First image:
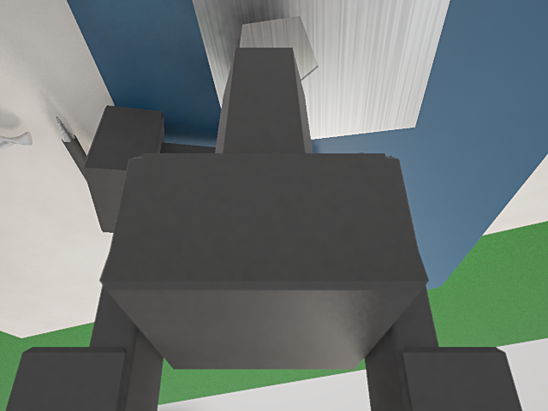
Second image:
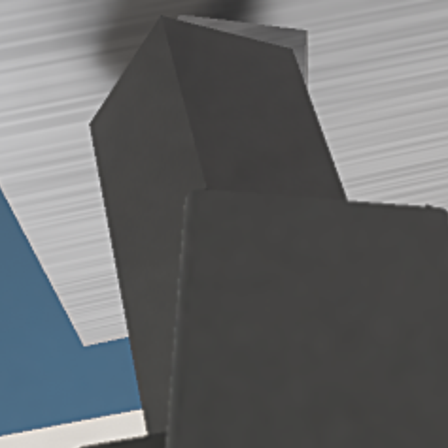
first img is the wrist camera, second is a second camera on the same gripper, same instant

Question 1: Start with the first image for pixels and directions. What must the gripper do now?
Turn the held piece 7 degrees counterclockwise, as seen from its rear end. Move the held piece 4.8 mm right and 5.4 mm toward the camera. Then push it straight in.
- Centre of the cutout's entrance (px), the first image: x=275, y=59
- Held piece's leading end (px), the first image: x=264, y=83
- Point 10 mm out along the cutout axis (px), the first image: x=276, y=73
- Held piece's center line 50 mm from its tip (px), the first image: x=264, y=179
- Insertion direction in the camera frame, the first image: [-0.02, -0.77, 0.63]
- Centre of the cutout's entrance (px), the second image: x=226, y=102
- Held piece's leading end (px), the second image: x=199, y=111
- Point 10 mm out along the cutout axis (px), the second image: x=239, y=147
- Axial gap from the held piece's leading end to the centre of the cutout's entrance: 6.6 mm
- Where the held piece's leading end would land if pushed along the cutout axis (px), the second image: x=191, y=81
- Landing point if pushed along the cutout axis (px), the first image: x=263, y=73
